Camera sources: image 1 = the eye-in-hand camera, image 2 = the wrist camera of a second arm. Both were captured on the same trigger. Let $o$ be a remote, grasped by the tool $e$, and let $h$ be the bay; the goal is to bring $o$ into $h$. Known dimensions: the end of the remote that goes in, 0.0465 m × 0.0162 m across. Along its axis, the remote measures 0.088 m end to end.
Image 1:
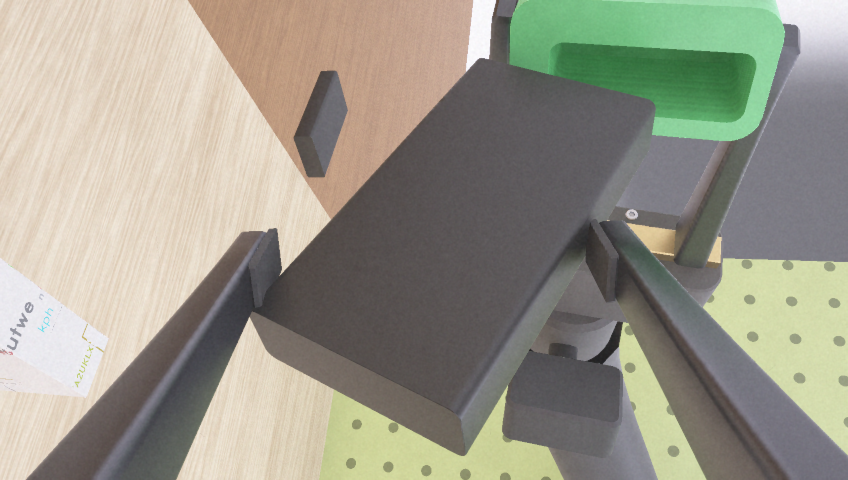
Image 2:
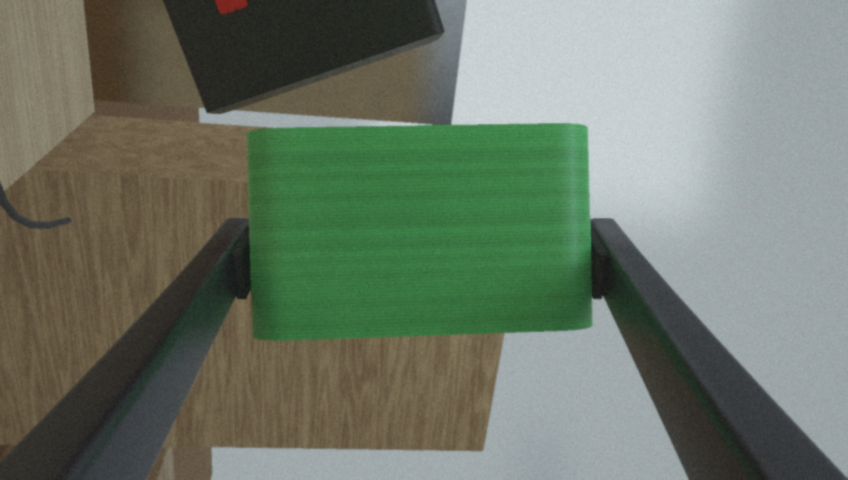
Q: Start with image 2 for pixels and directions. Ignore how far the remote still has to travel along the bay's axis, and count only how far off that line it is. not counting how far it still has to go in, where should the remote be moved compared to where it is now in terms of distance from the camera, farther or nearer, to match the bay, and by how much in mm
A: farther, 1.5 mm
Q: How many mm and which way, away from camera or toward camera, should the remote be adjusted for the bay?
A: 1.5 mm away from the camera.
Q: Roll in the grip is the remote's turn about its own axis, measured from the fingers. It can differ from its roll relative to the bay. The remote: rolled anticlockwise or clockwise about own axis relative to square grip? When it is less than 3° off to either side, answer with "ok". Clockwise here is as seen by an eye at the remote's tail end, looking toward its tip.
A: anticlockwise
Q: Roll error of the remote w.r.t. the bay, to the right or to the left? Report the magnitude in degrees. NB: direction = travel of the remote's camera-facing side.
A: 0.0°
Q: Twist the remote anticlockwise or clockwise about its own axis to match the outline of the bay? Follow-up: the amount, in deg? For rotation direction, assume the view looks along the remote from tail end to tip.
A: 0.0°
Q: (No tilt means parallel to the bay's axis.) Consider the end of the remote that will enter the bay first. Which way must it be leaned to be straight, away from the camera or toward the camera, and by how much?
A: Toward the camera, 9.4°
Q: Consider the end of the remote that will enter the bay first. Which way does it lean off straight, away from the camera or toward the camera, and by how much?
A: Away from the camera, 9.4°
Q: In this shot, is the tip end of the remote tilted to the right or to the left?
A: It's tilted to the right.
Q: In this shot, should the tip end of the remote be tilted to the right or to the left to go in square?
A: It should be tilted to the left.
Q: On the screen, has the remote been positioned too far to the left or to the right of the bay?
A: It has been positioned too far to the left.
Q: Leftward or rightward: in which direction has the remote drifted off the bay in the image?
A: Leftward
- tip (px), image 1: (560, 104)
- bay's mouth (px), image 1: (645, 82)
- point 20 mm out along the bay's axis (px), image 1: (643, 123)
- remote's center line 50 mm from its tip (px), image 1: (457, 240)
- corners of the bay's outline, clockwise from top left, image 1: (549, 41), (760, 54), (741, 124), (545, 108)
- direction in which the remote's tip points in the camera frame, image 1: [0.53, -0.67, 0.53]
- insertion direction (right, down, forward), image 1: [0.25, -0.62, 0.74]
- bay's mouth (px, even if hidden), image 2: (431, 136)
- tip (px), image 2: (328, 74)
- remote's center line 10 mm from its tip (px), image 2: (309, 23)
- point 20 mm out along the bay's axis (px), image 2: (429, 34)
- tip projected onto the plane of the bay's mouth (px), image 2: (329, 137)
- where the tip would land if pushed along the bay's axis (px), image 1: (565, 82)
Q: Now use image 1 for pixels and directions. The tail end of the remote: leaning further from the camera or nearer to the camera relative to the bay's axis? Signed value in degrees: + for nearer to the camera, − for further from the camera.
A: -9.7
